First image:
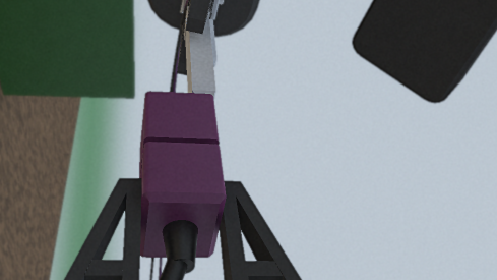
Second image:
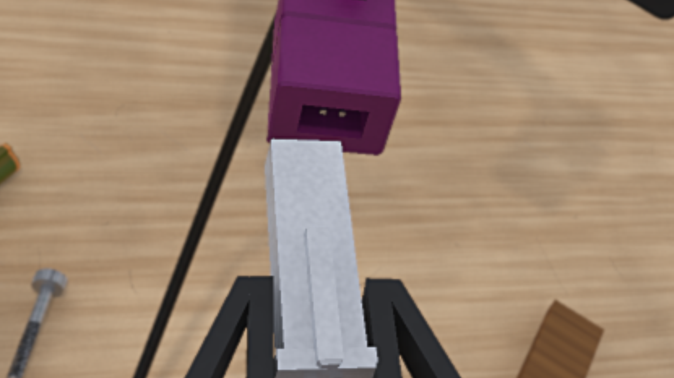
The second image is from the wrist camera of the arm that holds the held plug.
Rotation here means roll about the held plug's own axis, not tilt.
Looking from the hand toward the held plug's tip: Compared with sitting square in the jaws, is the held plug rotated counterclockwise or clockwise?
Clockwise
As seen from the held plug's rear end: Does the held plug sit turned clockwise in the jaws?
Yes
